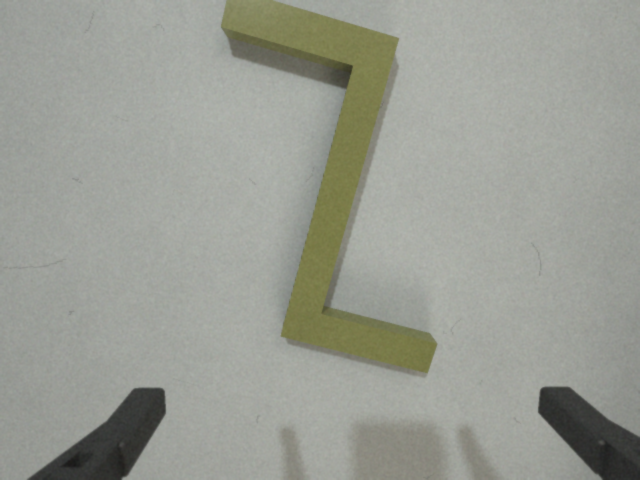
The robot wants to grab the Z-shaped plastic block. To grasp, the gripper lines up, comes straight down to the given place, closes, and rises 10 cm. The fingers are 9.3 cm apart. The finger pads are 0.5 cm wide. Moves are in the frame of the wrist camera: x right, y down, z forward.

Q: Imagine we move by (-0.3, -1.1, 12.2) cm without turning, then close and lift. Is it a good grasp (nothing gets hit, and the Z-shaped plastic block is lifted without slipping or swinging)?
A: Yes.

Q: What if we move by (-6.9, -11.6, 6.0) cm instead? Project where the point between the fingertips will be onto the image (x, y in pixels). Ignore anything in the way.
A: (168, 49)

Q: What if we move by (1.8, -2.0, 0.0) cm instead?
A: (424, 320)

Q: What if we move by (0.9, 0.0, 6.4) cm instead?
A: (362, 338)

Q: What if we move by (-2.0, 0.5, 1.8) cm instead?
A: (280, 392)

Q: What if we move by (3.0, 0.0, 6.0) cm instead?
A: (416, 340)

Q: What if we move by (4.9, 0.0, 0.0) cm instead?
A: (548, 400)

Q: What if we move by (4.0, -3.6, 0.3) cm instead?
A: (507, 257)
